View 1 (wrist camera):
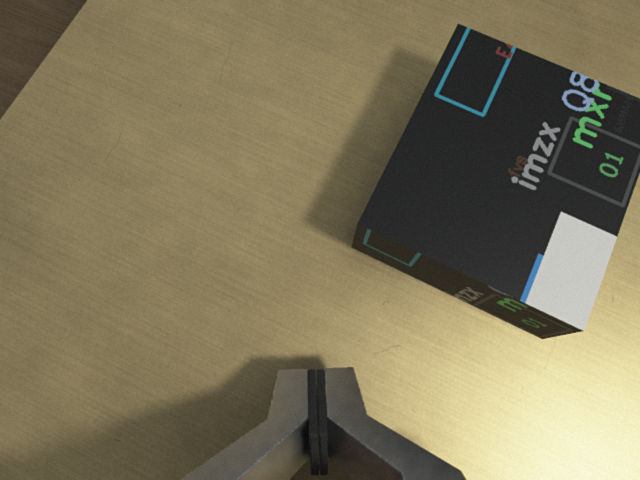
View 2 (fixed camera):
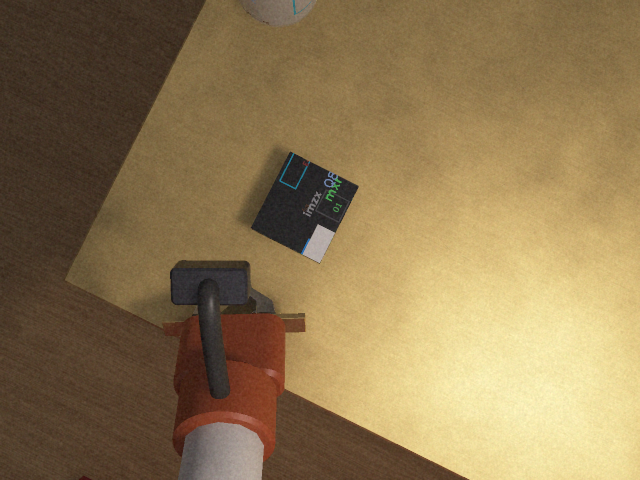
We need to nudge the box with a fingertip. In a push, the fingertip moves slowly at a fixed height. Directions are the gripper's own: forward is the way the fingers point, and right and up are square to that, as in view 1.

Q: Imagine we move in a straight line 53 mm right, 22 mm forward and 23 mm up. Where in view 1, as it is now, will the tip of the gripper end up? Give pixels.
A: [489, 273]

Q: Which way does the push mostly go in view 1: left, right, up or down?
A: right

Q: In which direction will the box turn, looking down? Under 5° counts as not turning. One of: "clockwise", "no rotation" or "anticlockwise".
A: anticlockwise
